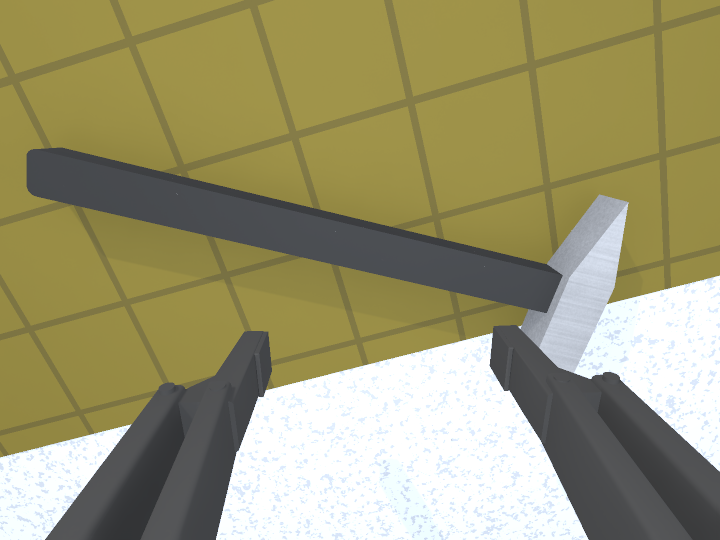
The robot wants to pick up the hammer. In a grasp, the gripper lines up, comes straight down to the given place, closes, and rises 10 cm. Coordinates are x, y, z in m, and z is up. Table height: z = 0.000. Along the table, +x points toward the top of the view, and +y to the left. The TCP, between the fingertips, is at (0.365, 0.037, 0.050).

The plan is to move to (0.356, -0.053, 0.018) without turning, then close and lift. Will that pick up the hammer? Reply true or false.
true
